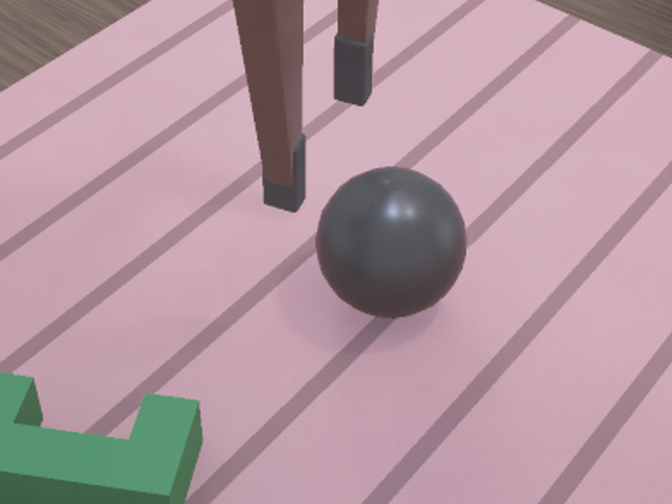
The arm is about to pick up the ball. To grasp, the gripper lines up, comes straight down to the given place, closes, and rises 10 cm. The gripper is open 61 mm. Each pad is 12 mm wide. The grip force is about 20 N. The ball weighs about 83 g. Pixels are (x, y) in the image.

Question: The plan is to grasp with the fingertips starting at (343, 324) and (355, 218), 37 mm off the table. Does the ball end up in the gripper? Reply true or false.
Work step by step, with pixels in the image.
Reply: Way in: a finger hits the ball at (372, 175).
Answer: false
